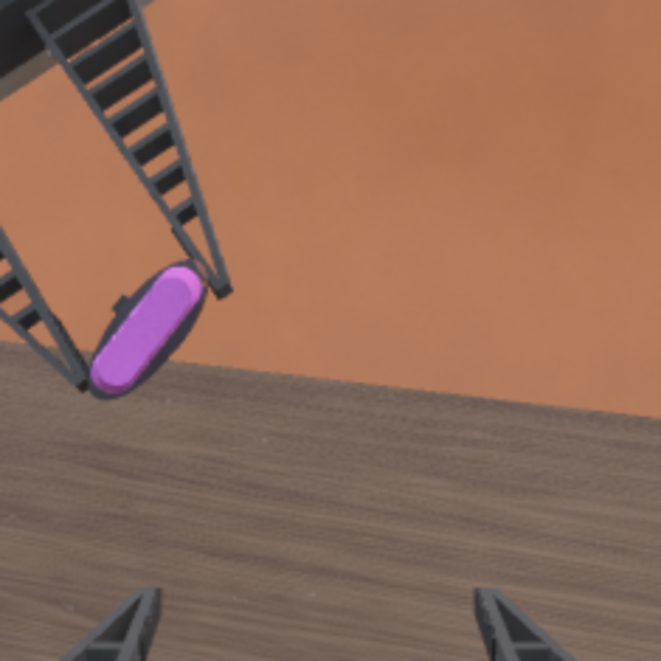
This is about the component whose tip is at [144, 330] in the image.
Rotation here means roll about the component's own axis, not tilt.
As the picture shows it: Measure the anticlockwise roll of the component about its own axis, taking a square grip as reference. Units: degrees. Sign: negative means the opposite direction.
+17.9

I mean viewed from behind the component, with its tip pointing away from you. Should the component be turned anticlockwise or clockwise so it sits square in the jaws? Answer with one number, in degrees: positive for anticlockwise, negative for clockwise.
+17.9

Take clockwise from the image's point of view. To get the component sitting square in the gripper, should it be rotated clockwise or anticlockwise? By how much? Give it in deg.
clockwise, 17.9°

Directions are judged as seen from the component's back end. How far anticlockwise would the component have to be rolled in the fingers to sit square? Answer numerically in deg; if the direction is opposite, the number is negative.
+17.9
